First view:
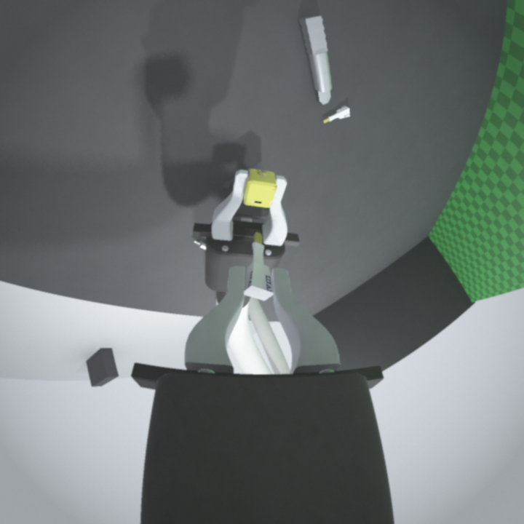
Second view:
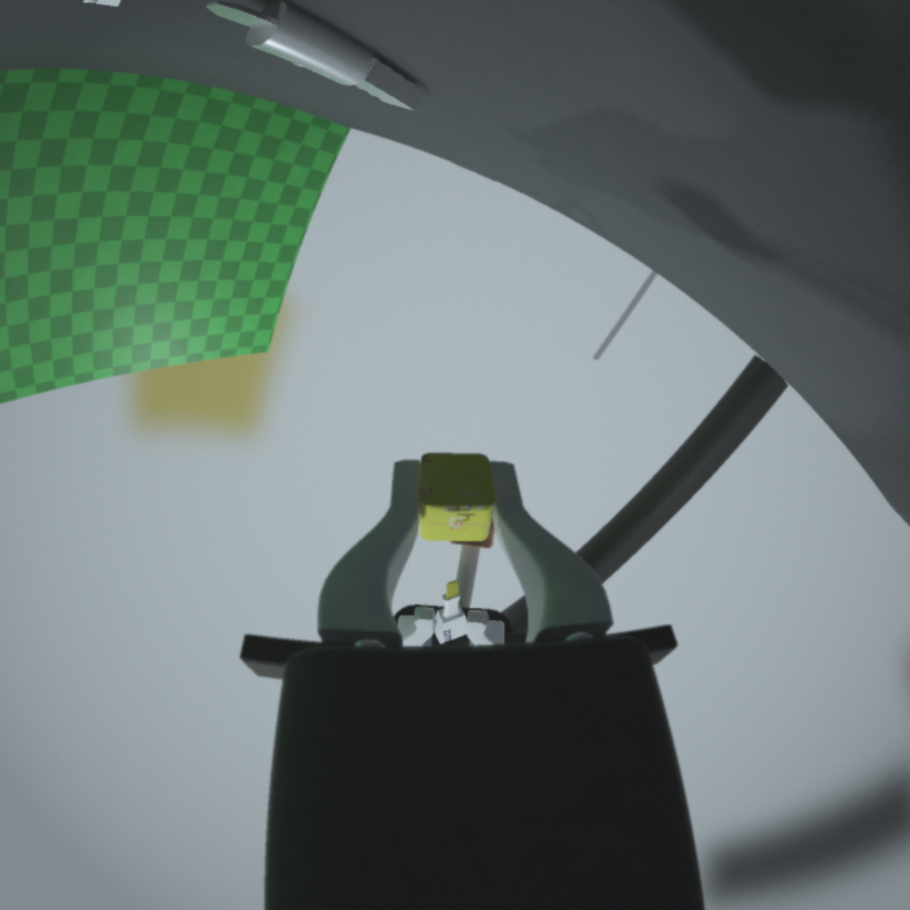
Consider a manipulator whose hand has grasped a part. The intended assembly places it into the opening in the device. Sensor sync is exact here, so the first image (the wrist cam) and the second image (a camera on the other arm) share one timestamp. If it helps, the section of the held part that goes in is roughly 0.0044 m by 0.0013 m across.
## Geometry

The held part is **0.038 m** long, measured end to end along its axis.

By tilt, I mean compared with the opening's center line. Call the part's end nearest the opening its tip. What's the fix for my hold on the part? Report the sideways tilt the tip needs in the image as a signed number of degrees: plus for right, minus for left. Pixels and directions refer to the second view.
2°
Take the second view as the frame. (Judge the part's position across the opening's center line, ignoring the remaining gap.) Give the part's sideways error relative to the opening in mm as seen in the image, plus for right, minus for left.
+1.1 mm
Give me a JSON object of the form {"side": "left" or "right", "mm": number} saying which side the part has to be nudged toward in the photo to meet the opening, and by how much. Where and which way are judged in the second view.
{"side": "left", "mm": 1.1}
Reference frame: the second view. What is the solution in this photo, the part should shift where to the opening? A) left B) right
A
